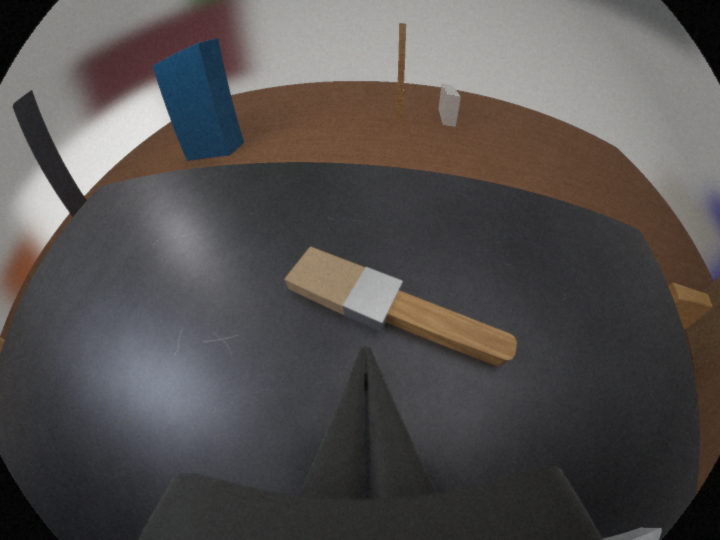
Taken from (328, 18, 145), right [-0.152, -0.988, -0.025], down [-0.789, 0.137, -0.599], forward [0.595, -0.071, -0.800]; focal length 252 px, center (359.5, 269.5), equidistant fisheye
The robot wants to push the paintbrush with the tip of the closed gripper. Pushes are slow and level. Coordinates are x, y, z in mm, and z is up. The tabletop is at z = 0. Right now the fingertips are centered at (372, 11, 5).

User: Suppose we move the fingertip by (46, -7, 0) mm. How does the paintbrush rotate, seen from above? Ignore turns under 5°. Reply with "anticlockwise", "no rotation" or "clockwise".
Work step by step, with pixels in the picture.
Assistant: The push goes from (365, 354) to (363, 287).
In the picture, it goes mostly up.
The center of mass is at (389, 304).
The push's line passes left of the center of mass.
Pushing up, left of the center of mass, turns it clockwise.
Answer: clockwise
